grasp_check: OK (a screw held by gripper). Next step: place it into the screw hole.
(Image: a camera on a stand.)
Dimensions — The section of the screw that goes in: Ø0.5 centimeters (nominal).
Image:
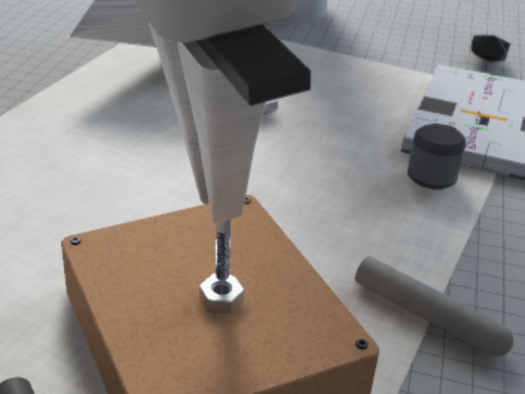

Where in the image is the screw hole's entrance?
(221, 287)
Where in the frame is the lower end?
(222, 276)
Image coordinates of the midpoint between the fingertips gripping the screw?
(221, 209)
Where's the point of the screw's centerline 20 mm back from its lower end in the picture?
(223, 228)
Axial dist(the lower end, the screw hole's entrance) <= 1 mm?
no
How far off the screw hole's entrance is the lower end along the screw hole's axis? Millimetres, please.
4 mm
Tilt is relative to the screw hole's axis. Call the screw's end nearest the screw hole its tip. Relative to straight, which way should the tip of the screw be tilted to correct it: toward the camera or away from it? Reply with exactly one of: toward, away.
away
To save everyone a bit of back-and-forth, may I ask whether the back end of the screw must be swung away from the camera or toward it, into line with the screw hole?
Toward
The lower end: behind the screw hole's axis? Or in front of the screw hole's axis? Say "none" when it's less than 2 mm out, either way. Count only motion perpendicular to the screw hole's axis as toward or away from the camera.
none
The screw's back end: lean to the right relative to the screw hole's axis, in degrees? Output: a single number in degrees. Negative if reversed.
-1
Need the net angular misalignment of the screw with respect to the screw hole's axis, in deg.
5°
